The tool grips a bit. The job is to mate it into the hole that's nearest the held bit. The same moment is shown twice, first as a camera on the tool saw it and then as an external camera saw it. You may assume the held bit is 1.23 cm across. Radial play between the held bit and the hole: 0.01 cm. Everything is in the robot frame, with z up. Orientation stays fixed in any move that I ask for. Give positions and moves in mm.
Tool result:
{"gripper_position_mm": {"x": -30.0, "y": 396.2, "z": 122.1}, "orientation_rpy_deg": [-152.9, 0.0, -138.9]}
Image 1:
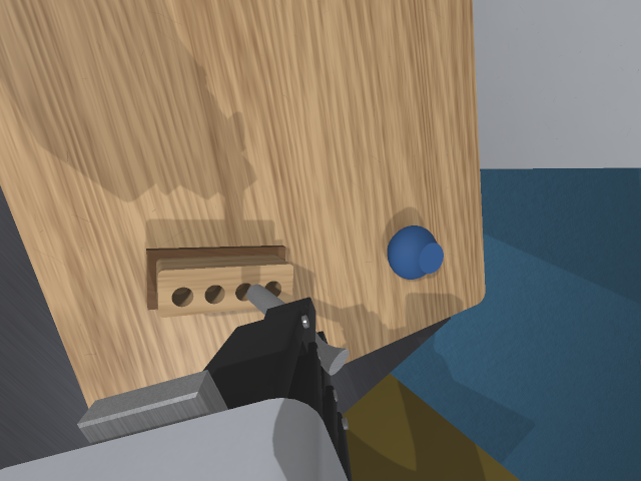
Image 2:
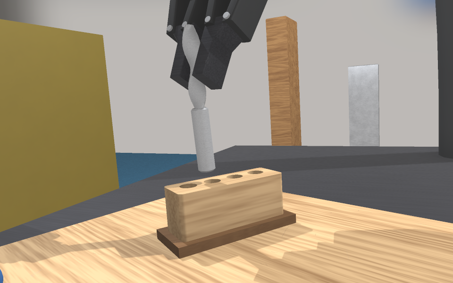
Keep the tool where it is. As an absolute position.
{"x": -30.0, "y": 396.2, "z": 122.1}
